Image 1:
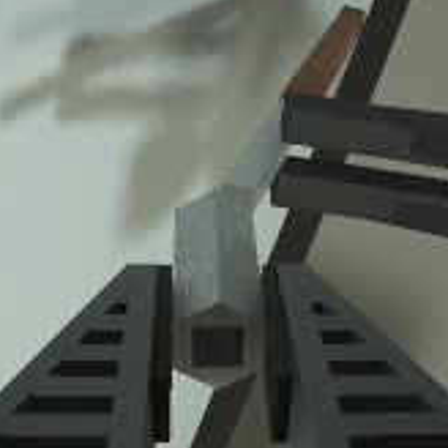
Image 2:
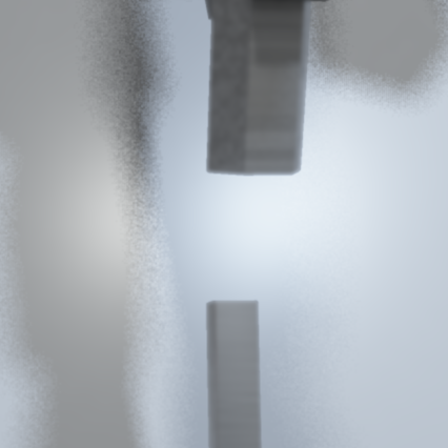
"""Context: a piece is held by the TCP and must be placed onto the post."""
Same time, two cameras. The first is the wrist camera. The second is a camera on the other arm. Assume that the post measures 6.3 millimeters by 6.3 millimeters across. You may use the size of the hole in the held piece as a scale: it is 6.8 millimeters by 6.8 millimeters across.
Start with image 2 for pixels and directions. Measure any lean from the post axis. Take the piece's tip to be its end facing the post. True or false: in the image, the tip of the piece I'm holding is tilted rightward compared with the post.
False
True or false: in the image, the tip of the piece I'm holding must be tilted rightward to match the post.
True
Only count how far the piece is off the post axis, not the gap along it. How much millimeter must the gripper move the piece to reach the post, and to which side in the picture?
4 mm to the left
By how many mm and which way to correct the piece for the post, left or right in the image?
4 mm left
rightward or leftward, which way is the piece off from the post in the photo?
rightward
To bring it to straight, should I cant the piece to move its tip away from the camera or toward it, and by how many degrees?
Tip toward the camera, 17°
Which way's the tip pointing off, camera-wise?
Away from the camera.
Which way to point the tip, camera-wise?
Toward the camera.
